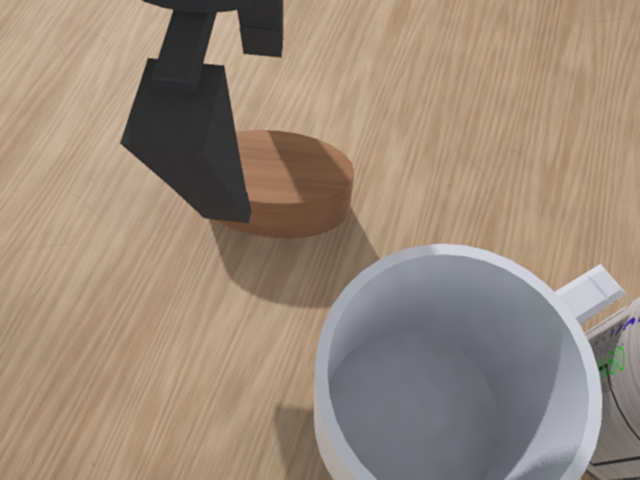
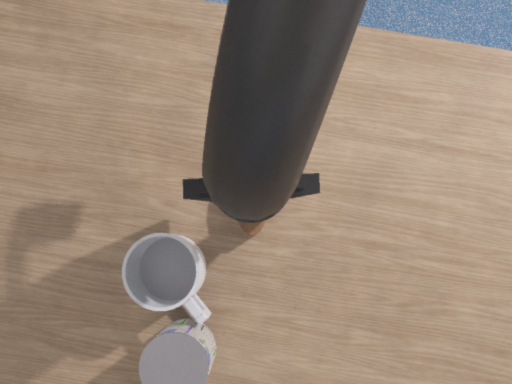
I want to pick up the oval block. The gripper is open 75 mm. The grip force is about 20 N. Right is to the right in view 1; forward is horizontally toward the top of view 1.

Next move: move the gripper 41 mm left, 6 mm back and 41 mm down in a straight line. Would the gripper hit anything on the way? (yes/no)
no
